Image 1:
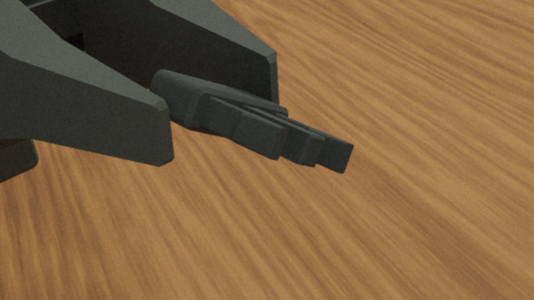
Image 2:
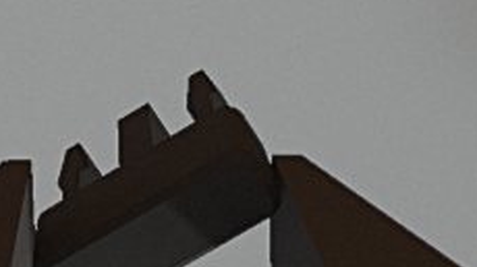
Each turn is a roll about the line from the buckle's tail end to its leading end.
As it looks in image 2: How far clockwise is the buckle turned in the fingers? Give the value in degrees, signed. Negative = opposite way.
-31

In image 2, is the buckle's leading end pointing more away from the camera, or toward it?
Away
